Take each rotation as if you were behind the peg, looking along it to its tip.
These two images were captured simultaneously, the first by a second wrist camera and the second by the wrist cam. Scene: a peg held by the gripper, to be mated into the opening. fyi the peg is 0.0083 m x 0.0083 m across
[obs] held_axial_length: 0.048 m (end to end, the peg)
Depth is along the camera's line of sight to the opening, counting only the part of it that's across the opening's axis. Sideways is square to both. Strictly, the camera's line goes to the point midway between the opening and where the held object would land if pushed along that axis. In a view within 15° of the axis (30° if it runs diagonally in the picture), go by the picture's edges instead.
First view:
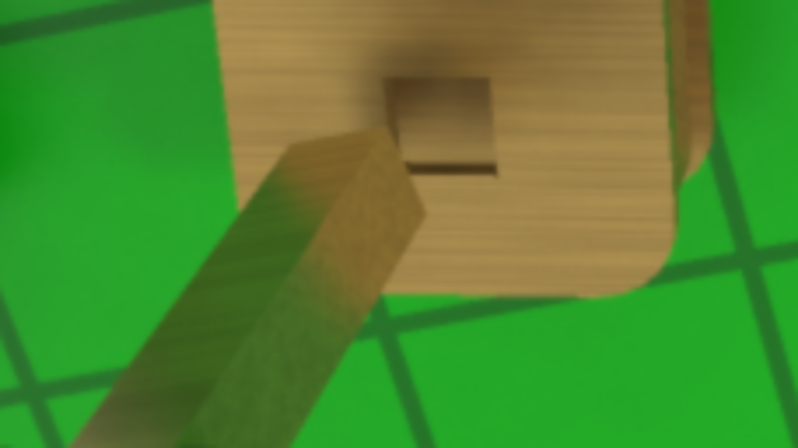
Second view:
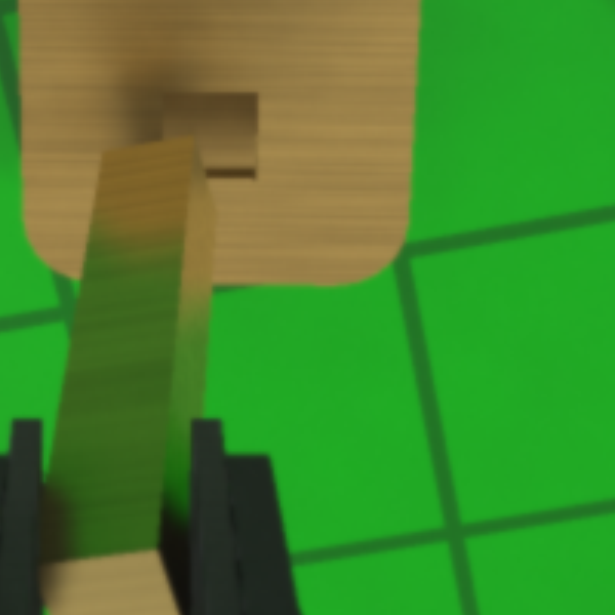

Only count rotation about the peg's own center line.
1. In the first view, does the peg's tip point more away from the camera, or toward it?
Away
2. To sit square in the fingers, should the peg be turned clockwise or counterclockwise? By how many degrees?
Clockwise, 15.0 degrees
